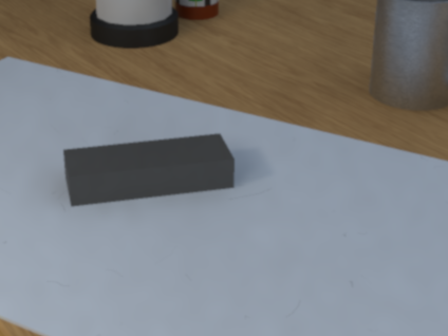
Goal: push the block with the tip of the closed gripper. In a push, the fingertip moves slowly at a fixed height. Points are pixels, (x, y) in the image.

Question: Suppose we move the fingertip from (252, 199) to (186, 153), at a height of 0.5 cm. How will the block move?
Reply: It slides, and turns counterclockwise by about 50° (seen from above).
